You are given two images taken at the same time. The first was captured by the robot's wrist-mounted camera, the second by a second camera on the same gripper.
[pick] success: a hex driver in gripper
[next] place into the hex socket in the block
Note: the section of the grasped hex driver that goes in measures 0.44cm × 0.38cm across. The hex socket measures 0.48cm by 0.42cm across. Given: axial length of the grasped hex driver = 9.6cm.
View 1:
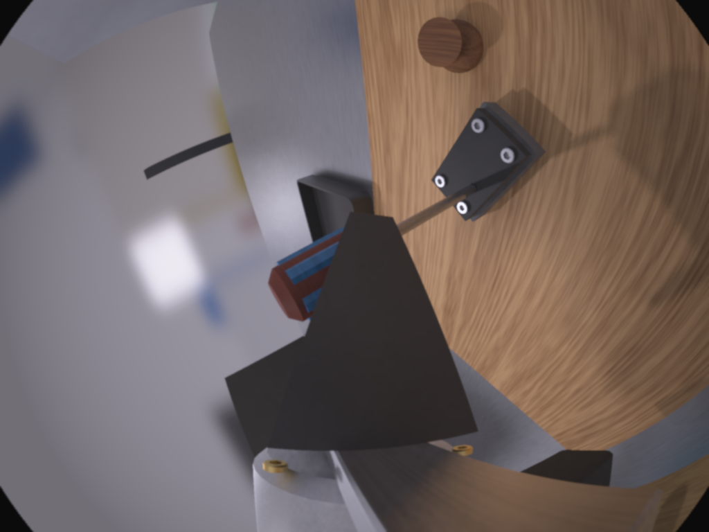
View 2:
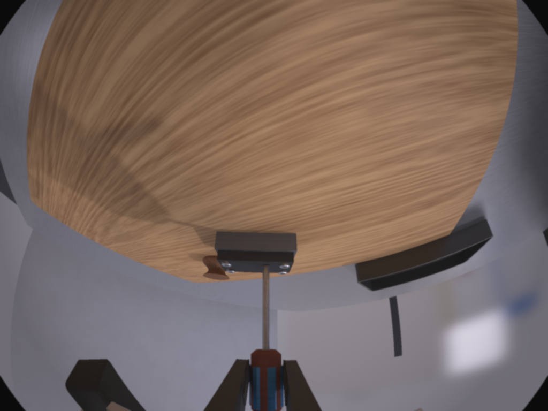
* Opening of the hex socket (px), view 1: [473, 188]
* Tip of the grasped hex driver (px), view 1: [473, 188]
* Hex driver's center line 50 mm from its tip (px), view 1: [398, 230]
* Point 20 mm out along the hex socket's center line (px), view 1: [447, 199]
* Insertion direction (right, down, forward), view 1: [0.82, -0.43, 0.38]
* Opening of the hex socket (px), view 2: [266, 265]
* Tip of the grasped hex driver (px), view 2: [266, 265]
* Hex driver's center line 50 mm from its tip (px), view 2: [265, 342]
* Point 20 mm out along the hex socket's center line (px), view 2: [265, 295]
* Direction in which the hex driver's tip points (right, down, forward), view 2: [-0.01, -0.80, 0.59]
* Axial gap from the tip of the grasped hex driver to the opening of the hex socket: 0.2 mm
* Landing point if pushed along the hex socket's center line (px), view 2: [266, 265]
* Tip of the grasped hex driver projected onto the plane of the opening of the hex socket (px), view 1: [473, 188]
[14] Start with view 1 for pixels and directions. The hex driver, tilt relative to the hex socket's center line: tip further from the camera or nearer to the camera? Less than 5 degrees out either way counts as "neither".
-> neither
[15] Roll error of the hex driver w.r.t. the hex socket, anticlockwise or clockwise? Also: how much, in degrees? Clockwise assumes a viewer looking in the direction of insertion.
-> Can't tell exactly from this view: probably between 12 degrees clockwise and 21 degrees anticlockwise. A closer look or another angle would help.
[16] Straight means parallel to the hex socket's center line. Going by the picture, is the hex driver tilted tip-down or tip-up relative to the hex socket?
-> tip-up
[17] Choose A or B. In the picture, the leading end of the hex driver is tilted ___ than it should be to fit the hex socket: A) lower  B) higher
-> B
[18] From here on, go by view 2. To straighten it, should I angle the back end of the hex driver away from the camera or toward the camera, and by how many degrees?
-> Away from the camera, 3 degrees
